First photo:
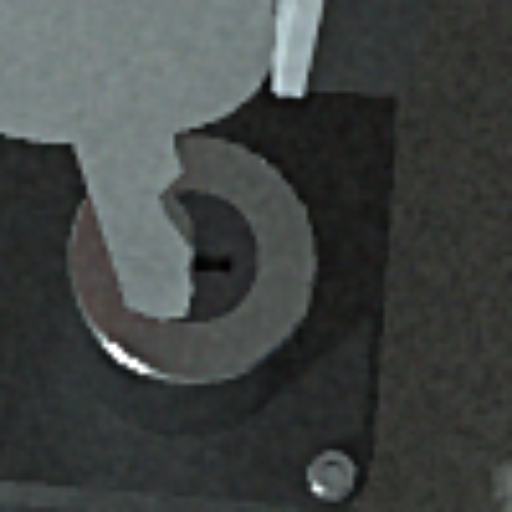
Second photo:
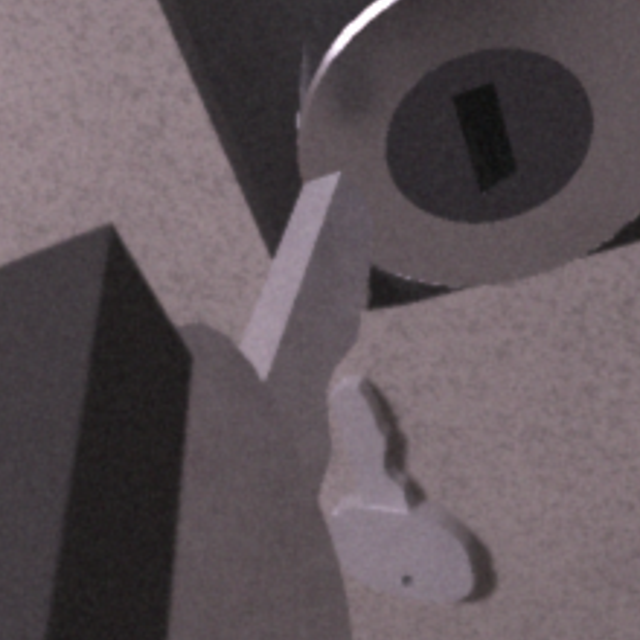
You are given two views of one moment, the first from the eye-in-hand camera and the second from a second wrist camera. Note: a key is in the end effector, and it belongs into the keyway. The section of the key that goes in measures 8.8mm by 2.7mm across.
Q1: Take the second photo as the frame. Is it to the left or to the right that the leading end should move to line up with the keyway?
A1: right
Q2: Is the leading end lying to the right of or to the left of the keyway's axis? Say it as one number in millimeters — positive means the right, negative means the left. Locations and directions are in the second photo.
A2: -10.0
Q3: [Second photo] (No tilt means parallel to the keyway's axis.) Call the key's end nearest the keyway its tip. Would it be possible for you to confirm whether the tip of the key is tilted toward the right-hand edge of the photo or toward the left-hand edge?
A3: It is tilted toward the right-hand edge.
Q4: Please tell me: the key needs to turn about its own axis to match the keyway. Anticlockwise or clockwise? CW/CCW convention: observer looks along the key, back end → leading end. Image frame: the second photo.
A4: clockwise
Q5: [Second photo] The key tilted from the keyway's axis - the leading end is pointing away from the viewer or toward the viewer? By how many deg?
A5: away, 10°
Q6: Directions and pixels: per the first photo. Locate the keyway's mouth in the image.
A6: [193, 256]
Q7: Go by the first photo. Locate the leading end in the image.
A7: [172, 305]
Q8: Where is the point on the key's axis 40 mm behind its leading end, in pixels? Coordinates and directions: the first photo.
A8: [104, 46]
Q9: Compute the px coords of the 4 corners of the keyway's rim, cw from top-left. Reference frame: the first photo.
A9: [153, 240], [234, 247], [232, 273], [151, 266]
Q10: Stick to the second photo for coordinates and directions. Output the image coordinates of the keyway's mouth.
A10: [487, 140]
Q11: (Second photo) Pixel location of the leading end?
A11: [349, 213]
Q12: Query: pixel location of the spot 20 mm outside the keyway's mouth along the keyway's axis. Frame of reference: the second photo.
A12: [503, 312]
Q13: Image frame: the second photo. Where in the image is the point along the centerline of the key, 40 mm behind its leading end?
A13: [236, 553]
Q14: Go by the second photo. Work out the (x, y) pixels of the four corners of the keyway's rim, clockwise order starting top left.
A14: [451, 95], [493, 81], [521, 182], [481, 194]
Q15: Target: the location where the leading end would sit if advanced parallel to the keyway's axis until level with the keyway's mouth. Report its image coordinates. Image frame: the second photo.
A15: [350, 157]
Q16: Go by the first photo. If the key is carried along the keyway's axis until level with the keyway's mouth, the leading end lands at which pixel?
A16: [168, 342]
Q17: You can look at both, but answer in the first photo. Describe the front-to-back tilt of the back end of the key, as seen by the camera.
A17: Leaning toward the camera
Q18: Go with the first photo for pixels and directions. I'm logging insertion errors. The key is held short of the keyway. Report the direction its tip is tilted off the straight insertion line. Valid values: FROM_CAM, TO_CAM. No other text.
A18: FROM_CAM
